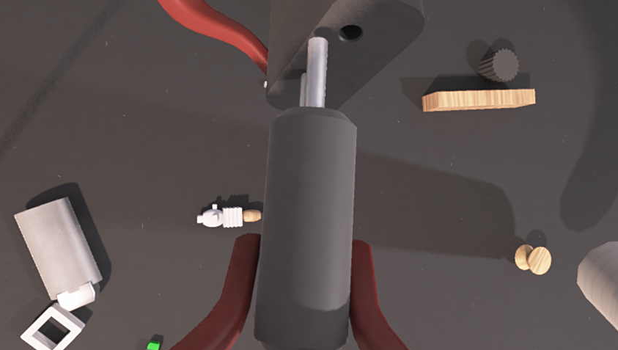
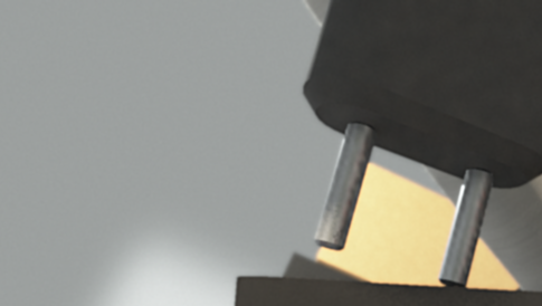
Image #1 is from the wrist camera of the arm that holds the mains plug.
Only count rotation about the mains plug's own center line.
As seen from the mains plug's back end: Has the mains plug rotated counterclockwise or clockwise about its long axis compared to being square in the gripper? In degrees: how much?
Clockwise, 5°
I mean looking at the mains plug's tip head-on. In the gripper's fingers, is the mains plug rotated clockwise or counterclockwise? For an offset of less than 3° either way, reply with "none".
Counterclockwise
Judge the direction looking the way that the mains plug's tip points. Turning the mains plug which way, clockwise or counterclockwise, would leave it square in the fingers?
Counterclockwise
